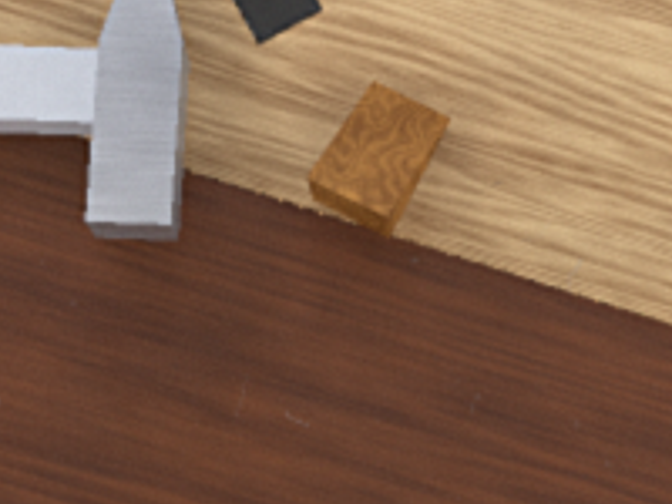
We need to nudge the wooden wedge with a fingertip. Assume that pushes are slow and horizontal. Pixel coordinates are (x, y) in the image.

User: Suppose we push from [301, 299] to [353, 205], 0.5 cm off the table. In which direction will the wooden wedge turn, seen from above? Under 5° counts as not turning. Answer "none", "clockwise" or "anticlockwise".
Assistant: none
